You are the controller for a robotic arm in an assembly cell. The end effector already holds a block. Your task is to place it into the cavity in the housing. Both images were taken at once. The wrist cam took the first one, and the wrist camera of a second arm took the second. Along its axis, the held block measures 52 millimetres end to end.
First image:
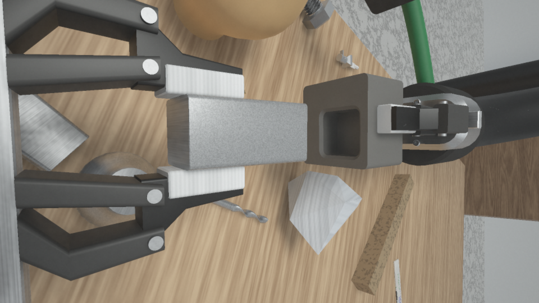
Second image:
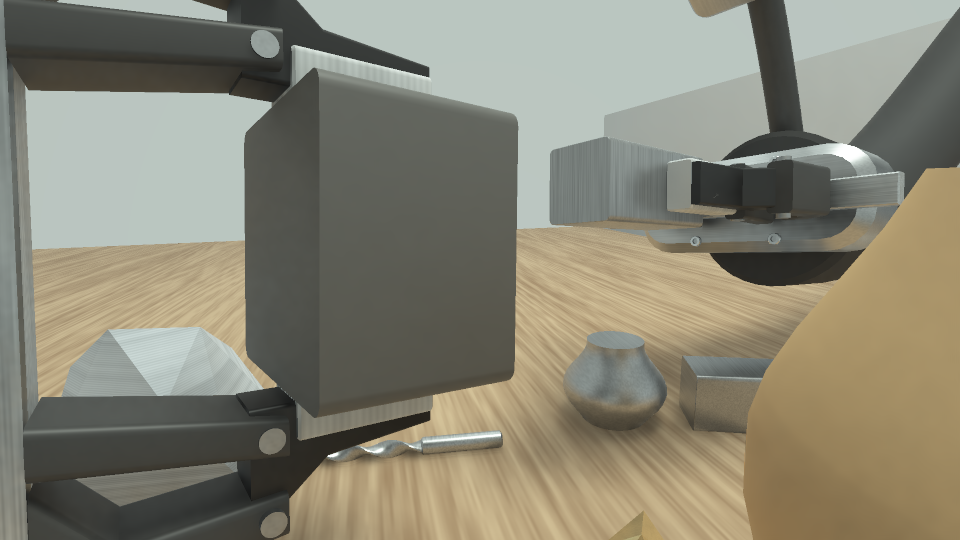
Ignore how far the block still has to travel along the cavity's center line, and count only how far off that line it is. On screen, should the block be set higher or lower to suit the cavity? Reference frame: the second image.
lower
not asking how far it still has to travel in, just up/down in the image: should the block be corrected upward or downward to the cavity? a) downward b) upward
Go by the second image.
a
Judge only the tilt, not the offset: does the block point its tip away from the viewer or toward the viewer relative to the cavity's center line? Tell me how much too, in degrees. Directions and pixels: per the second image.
0°
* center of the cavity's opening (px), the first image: (338, 133)
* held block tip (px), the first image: (288, 132)
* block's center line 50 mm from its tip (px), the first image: (182, 132)
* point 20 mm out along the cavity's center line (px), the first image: (315, 133)
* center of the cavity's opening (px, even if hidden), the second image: (428, 226)
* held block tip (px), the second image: (577, 183)
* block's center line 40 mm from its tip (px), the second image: (652, 193)
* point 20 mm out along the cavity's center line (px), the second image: (491, 229)
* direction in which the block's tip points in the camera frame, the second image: [-0.81, 0.01, -0.59]
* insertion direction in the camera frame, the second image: [-0.81, 0.01, -0.59]
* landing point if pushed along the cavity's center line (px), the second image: (428, 163)
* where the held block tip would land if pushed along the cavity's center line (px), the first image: (359, 132)
